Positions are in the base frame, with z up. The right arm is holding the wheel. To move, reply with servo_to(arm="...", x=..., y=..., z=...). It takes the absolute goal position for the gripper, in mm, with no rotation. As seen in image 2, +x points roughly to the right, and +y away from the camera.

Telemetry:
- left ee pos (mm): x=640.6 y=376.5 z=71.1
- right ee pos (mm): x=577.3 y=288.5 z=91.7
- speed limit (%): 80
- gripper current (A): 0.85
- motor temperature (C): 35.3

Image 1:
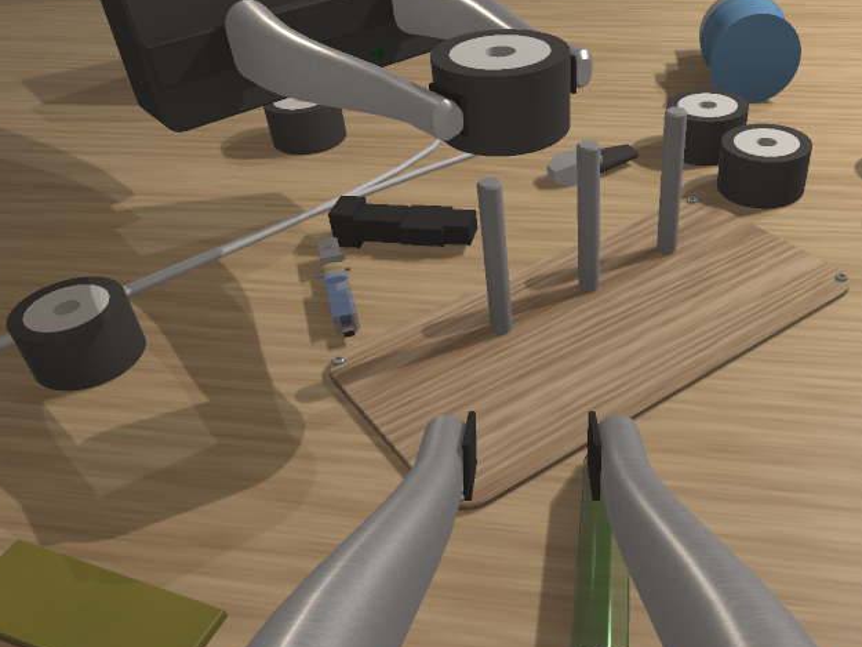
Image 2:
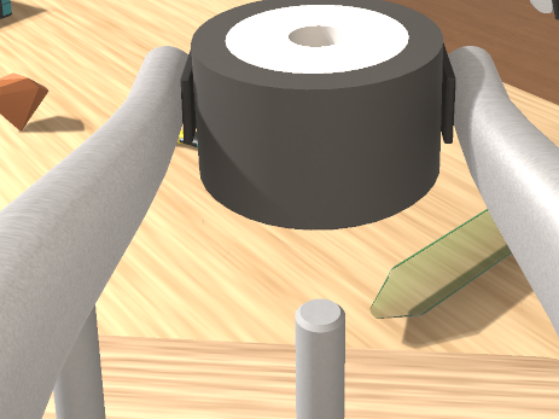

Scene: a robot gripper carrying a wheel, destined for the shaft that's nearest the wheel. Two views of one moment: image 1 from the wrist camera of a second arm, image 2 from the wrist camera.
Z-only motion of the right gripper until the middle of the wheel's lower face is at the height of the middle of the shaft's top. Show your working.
Now at x=577.3 y=288.5 z=91.7
Move by x=0.0 y=0.0 z=-20.0
x: 577.3 + 0.0 = 577.3
y: 288.5 + 0.0 = 288.5
z: 91.7 - 20.0 = 71.7
So: servo_to(arm="right", x=577.3, y=288.5, z=71.7)
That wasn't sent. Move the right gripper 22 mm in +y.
servo_to(arm="right", x=577.3, y=310.5, z=91.7)
